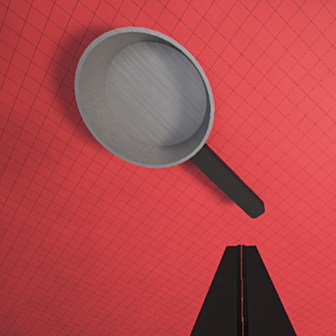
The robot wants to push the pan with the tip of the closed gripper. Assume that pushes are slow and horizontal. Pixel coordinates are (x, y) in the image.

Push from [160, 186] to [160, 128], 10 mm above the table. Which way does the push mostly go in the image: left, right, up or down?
up

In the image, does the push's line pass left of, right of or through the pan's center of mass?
Through it

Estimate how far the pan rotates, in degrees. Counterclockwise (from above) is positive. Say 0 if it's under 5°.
0
